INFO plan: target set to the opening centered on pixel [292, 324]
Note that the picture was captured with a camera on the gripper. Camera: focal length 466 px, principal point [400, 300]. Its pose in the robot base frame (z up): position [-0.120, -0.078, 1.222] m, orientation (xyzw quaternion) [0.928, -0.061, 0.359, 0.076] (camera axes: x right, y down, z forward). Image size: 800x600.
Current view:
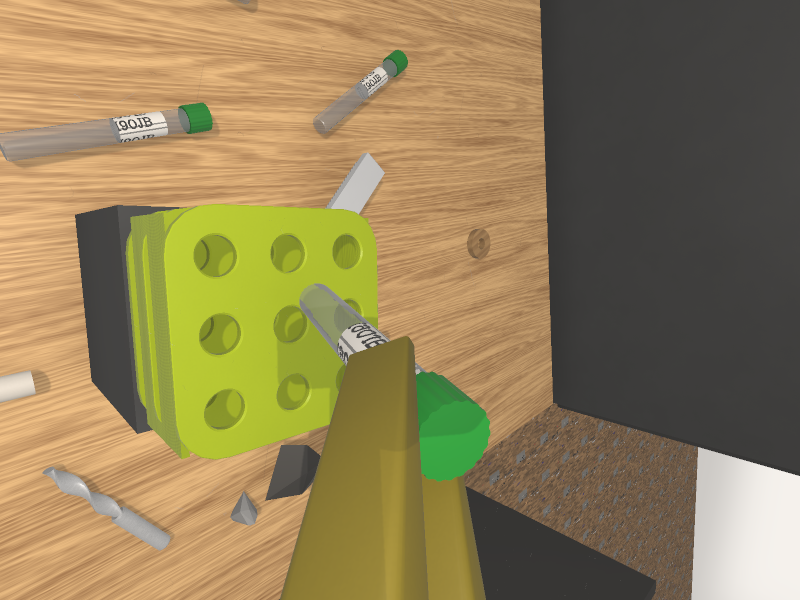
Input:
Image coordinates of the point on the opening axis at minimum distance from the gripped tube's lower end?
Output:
[306, 328]
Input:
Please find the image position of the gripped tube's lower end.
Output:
[316, 299]
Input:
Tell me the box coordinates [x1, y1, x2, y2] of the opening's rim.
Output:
[275, 306, 308, 342]
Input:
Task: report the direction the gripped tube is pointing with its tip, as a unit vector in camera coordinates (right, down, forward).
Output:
[-0.40, -0.25, 0.88]
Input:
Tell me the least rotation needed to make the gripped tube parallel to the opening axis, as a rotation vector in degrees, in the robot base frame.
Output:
[-6, 19, 0]
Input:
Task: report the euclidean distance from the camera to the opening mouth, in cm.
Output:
20.4 cm
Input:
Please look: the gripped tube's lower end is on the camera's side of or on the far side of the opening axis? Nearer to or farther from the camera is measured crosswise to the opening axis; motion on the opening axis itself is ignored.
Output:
Far side
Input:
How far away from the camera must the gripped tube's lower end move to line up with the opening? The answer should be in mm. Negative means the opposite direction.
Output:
-1.5
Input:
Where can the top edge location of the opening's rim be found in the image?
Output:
[296, 306]
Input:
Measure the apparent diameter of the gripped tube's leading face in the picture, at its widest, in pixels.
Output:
31
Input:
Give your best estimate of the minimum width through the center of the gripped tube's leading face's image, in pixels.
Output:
29
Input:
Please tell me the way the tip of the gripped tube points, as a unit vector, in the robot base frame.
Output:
[0.33, 0.11, -0.94]
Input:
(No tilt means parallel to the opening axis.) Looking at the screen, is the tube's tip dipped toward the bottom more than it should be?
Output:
No
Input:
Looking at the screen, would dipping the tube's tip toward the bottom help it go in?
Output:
Yes
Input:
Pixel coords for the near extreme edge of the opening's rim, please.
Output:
[275, 321]
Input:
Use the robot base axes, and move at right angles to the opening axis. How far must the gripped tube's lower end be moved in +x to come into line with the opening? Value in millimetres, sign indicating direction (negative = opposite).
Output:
-5.9
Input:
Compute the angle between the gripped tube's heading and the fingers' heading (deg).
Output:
33
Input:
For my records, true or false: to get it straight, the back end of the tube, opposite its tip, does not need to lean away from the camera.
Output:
False
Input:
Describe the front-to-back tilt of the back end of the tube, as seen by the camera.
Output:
Leaning toward the camera
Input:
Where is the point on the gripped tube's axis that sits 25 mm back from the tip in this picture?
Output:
[332, 316]
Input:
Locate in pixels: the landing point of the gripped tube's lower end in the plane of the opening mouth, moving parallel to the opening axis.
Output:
[301, 297]
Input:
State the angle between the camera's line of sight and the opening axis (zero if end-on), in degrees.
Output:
31
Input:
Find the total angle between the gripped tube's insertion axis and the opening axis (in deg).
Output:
20
